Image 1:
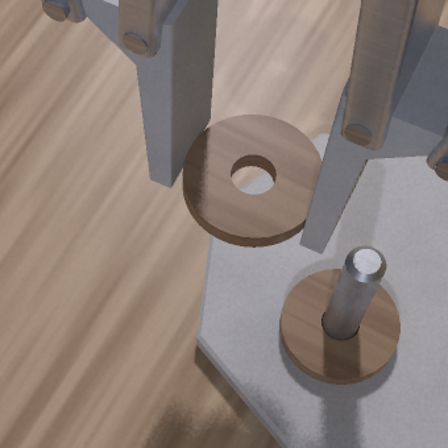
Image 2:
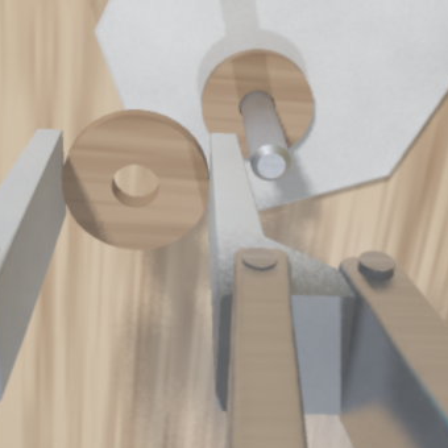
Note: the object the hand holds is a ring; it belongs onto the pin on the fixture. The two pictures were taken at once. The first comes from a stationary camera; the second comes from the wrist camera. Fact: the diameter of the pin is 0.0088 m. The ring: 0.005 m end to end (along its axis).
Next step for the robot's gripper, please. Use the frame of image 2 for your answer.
Move the ring 28 mm right and 3 mm farther from the camera. Then push it straight on.
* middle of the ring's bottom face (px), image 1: [251, 185]
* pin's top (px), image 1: [367, 261]
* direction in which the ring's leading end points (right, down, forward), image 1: [0.02, 0.38, 0.93]
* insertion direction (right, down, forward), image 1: [0.02, 0.38, 0.93]
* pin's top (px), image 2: [271, 165]
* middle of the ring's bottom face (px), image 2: [137, 175]
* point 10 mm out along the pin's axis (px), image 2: [276, 187]
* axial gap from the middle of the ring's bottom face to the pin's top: 8 mm
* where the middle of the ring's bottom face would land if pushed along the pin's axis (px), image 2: [140, 158]
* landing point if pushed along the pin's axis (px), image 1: [248, 205]
